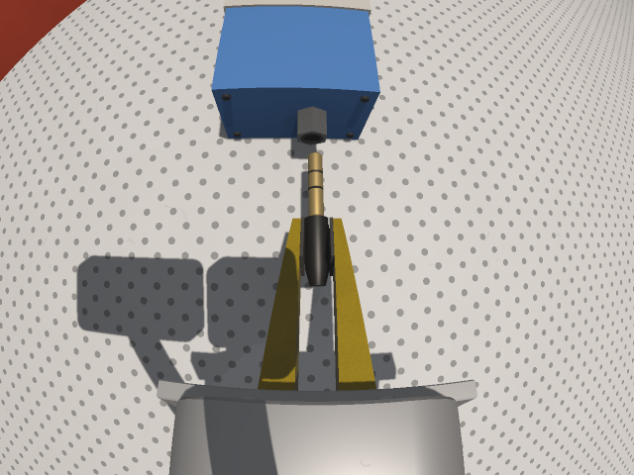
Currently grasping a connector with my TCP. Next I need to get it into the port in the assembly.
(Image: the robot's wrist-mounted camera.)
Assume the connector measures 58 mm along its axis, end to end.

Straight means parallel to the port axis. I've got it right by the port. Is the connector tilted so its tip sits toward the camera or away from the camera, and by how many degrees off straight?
Tip away from the camera, 4°

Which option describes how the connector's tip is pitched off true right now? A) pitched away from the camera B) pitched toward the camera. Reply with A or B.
A

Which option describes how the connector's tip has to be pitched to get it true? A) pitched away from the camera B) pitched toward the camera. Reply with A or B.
B

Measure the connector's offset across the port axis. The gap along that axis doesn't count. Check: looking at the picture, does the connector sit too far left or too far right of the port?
Too far right

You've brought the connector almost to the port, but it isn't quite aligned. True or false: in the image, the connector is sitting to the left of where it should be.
False

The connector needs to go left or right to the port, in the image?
Left

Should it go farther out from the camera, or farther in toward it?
Farther in toward the camera, 2.4 mm.

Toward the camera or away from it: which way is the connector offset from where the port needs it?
Away
